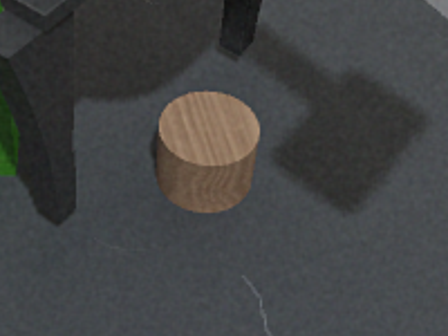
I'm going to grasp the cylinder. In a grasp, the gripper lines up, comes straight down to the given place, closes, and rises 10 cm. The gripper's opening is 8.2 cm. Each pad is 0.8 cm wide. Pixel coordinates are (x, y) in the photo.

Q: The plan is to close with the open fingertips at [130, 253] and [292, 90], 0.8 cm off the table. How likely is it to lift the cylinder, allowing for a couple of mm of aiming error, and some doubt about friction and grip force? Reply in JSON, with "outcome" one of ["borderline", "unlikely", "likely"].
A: {"outcome": "likely"}
